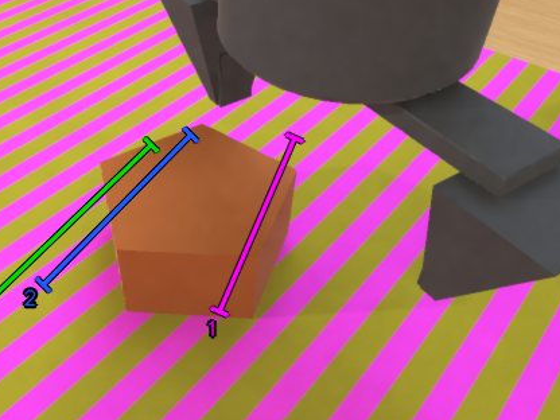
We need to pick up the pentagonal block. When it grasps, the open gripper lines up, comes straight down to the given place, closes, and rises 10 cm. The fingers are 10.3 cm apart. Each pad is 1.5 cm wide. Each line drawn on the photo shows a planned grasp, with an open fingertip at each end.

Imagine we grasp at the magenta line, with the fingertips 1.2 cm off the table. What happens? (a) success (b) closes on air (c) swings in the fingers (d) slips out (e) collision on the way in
a
